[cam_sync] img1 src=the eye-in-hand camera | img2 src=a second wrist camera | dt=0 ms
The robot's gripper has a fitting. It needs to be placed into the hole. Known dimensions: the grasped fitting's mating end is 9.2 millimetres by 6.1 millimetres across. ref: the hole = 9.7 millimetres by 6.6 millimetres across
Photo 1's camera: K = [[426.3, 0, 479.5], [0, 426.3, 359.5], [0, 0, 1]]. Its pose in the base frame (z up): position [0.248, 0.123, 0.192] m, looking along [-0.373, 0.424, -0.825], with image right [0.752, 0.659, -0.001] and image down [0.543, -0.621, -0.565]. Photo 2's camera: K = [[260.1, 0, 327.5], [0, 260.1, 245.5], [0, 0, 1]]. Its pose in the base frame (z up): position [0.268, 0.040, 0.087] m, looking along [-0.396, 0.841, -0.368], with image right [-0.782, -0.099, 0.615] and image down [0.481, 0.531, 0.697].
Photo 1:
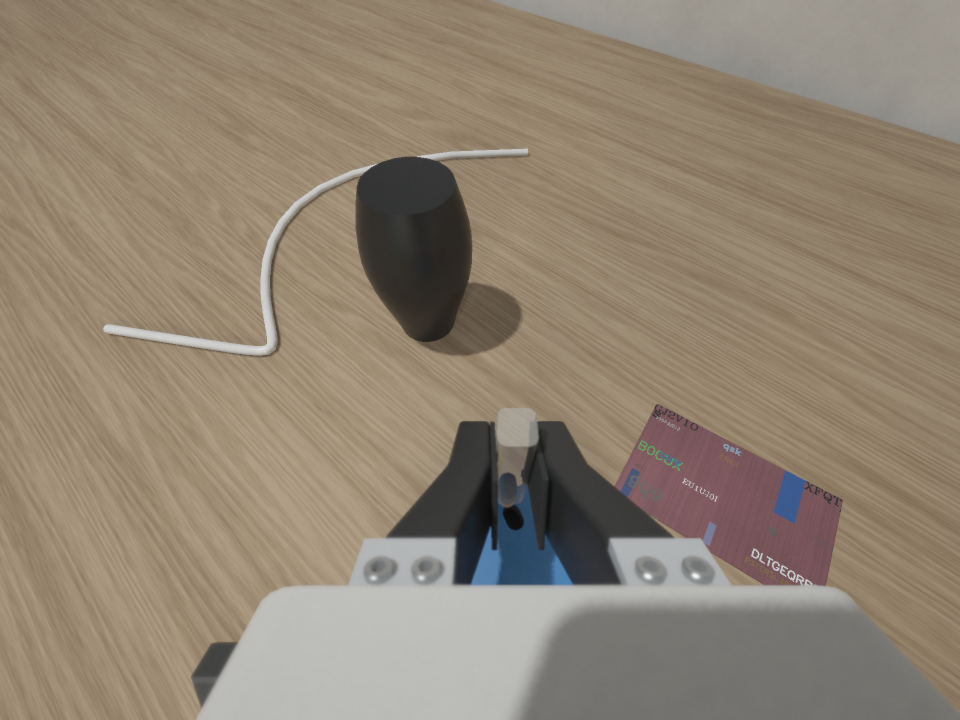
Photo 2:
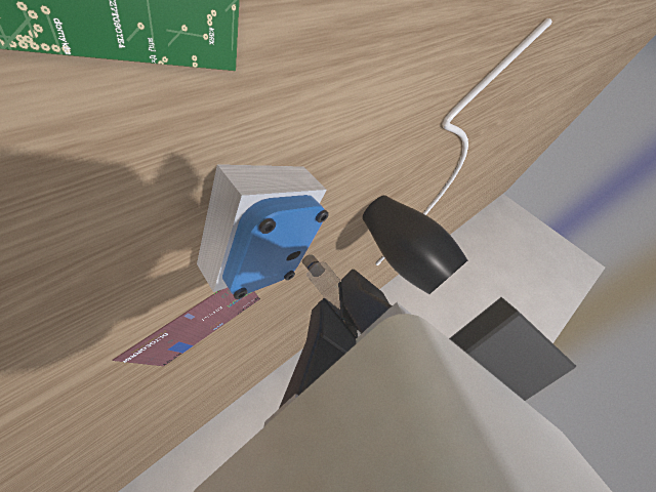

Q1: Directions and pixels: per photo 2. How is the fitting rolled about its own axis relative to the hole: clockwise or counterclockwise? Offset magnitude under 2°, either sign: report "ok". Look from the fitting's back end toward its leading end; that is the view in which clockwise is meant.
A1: Clockwise

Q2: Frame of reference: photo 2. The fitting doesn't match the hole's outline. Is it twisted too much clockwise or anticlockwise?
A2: clockwise

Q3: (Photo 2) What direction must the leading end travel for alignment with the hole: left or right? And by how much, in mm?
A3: Left, 4.9 mm

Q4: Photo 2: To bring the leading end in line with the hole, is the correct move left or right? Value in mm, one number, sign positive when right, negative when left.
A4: -4.9

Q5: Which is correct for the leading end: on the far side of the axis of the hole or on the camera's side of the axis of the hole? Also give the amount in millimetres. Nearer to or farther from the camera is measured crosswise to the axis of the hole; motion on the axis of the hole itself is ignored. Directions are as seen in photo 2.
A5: Far side, 5.3 mm

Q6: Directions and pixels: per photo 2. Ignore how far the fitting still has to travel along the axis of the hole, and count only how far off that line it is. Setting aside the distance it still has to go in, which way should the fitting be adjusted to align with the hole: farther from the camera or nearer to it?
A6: Nearer
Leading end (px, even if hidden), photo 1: (506, 495)
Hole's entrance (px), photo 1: (513, 517)
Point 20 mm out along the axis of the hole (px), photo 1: (517, 501)
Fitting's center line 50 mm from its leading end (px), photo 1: (515, 436)
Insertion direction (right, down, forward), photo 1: [0.00, 0.56, 0.83]
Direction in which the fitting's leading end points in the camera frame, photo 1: [0.00, 0.58, 0.81]
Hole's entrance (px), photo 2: (293, 255)
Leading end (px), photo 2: (307, 258)
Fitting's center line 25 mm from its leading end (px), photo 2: (336, 293)
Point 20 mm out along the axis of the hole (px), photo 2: (316, 284)
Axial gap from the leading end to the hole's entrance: 4.0 mm
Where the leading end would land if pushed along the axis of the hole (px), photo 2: (303, 253)
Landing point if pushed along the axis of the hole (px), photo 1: (506, 498)

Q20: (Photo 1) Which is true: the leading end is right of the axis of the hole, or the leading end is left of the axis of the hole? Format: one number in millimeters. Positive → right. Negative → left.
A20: -4.0

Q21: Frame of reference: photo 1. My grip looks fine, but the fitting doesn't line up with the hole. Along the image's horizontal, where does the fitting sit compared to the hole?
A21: To the left of it.
